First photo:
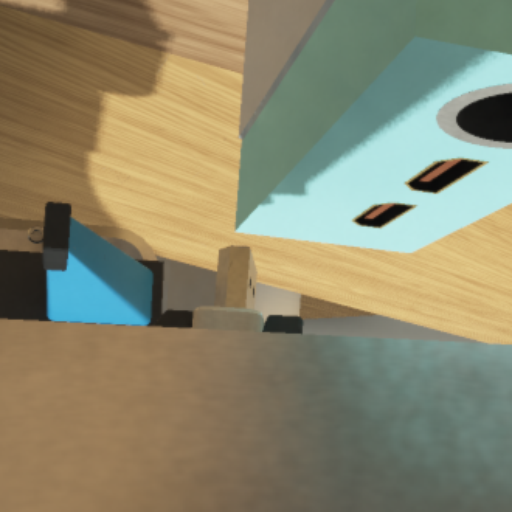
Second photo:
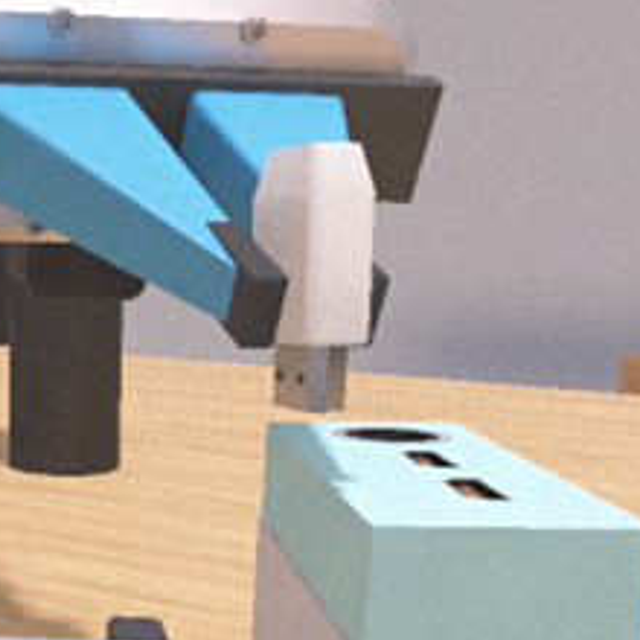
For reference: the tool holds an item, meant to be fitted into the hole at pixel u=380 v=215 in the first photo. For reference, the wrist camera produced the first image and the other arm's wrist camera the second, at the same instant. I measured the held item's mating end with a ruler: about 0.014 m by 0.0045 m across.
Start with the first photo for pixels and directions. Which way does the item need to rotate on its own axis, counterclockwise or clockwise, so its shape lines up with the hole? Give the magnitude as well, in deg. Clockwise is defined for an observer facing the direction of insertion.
16.8° clockwise
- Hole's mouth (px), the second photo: [473, 489]
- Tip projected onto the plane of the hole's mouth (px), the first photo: [243, 190]

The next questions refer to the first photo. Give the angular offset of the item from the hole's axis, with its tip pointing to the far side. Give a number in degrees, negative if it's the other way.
2.3
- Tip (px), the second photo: [303, 408]
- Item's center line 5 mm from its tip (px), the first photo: [235, 291]
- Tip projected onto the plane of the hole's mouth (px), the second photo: [299, 482]
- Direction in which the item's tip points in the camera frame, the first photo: [0.06, -0.97, 0.22]
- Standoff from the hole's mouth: 10.0 mm
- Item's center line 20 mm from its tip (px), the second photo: [309, 257]
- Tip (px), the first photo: [238, 257]
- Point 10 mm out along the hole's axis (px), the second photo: [480, 414]

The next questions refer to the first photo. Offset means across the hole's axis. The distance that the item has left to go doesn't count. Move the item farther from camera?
Yes

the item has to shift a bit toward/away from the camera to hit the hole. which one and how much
away, 9.3 mm
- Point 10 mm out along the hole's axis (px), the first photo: [377, 278]

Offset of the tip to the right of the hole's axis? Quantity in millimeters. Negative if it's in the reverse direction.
-20.8

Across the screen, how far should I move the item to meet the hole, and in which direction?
20.8 mm to the right

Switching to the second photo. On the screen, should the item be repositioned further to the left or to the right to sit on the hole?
It should be repositioned further to the right.

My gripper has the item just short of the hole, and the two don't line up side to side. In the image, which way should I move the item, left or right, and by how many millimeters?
Right, 22.7 mm

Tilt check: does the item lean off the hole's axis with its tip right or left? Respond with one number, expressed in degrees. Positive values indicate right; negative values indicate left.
1.4
